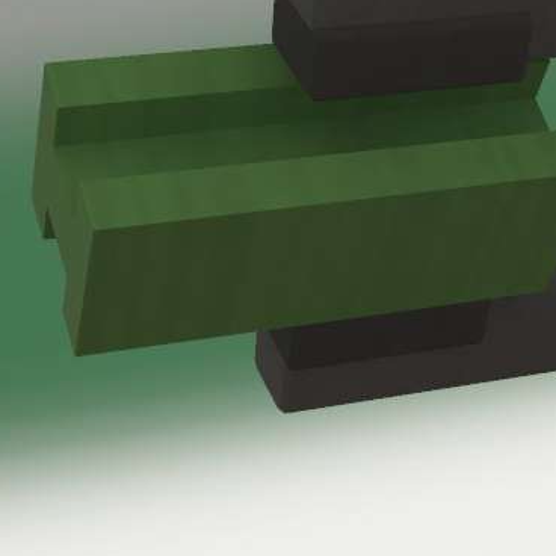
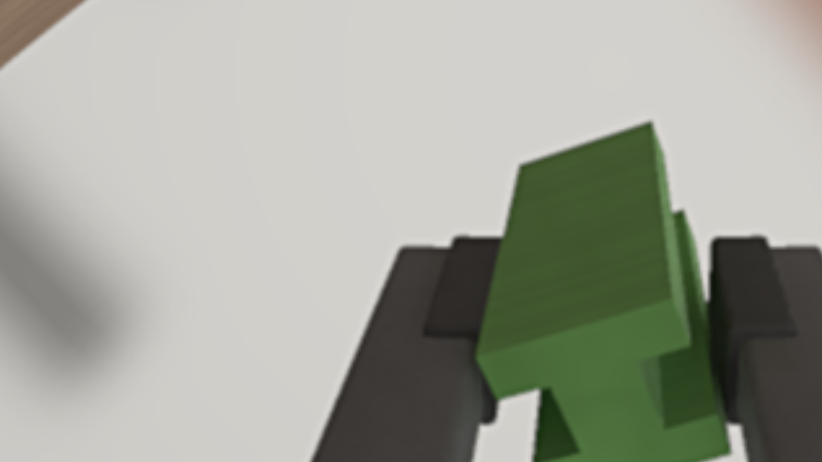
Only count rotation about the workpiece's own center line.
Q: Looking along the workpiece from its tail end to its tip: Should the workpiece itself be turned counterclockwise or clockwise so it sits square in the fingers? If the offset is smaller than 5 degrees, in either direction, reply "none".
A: clockwise

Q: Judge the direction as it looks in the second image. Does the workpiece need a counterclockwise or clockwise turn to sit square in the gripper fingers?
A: clockwise
